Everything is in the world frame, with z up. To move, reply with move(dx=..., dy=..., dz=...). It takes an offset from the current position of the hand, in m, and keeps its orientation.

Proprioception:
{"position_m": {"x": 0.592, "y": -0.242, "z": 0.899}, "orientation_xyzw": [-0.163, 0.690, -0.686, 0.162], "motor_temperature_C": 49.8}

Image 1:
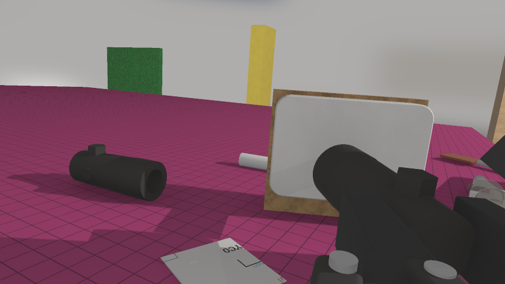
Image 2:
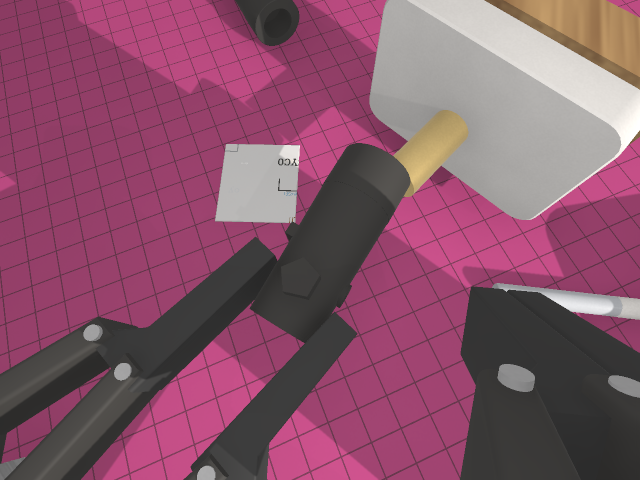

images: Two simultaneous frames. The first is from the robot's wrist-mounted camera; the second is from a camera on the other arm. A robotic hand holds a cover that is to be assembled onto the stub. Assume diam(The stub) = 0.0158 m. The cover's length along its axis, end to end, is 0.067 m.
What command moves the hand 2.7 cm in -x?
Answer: move(dx=-0.027, dy=0.000, dz=0.000)
